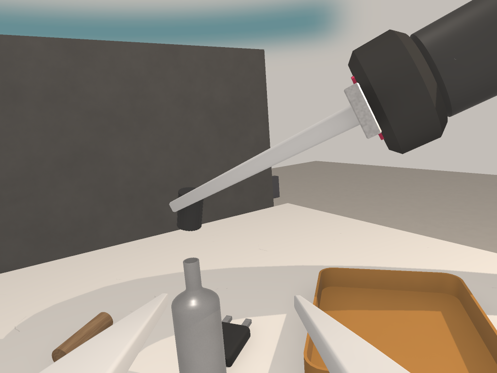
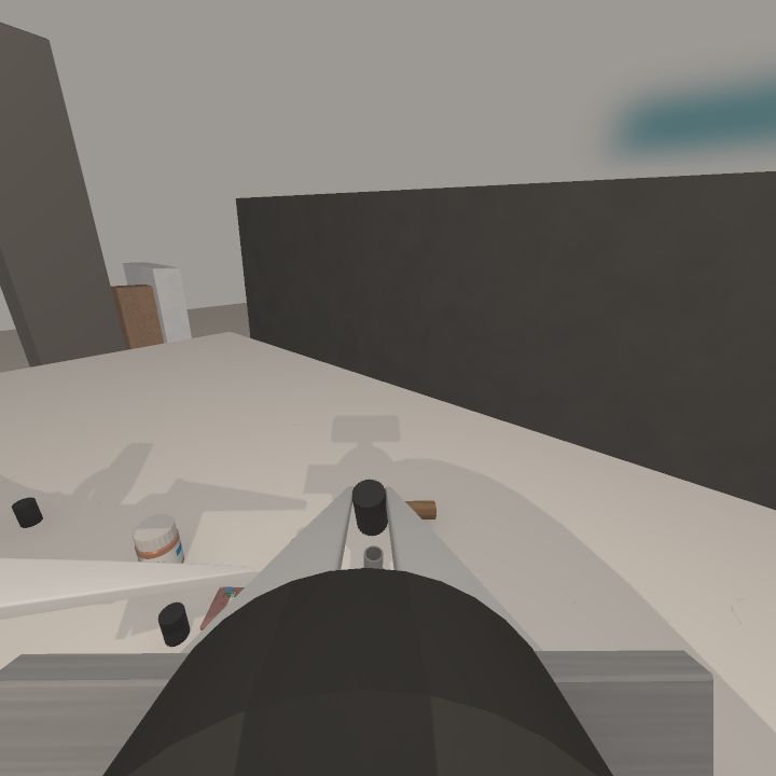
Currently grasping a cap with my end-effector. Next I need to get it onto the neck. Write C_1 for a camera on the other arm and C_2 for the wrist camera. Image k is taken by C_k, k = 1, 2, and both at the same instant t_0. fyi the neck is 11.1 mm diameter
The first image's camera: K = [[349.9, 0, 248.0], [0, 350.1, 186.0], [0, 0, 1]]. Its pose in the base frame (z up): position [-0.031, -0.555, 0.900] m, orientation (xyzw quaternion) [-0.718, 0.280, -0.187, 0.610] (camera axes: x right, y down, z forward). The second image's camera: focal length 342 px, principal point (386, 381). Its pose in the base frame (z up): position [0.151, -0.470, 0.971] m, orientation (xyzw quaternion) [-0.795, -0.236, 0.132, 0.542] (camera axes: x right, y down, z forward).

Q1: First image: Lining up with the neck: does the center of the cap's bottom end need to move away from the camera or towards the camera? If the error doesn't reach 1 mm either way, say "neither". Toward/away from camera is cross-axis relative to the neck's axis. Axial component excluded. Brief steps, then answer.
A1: The first image: lower end at (189, 225), neck at (191, 260)
The second image: lower end at (372, 521), neck at (373, 553)
Let g be the gap along the axis, d the offset away from the first image's camera, and s the offset to the right in the first image
s ≈ 1.4 mm
In the first image it looks 23.3 mm out along the axis: 0.93 g + 0.37 d = 23.3
In the second image it looks -1.4 mm across the axis (right is positive): 0.86 d + 0.52 s = -1.4
Solving: g = 26.0 mm, d = -2.5 mm
=> Away

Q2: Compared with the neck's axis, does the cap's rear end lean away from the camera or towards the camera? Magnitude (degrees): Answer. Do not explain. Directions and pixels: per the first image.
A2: 12° towards

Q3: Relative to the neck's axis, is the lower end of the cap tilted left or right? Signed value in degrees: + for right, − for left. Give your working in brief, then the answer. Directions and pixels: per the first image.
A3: Lower end at (189, 225)
10 mm back along its center line: (190, 211)
If it were straight, that would be at (187, 210)
The difference has a component of 2.2 px right
At about 1.53 px/mm, that's 2.2 / 1.53 = 1.4 mm
Its rear end leans asin(1.4 / 10) = 8° that way, so its lower end points left
=> -8

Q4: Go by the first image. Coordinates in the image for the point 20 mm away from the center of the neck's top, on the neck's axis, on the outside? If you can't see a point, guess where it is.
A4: (187, 232)

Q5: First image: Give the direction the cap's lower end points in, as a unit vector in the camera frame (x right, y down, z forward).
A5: [-0.11, 0.93, 0.35]

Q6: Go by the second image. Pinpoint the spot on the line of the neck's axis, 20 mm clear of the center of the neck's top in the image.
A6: (374, 526)

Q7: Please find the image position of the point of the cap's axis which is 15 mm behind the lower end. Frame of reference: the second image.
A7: (370, 504)

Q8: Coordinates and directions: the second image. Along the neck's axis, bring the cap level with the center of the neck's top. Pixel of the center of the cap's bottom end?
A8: (371, 557)

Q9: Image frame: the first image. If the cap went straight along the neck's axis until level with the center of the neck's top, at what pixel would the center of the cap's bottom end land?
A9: (193, 261)

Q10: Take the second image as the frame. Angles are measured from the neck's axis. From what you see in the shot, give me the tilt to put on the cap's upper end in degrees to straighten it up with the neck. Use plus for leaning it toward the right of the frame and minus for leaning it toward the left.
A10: 6°

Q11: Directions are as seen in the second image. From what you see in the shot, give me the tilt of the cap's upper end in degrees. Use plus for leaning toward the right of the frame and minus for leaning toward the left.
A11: -6°

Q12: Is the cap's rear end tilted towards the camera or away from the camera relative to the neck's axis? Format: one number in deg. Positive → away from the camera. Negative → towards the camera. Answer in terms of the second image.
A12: -13

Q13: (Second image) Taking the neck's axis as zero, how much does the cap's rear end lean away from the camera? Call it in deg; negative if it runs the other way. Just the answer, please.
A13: -13
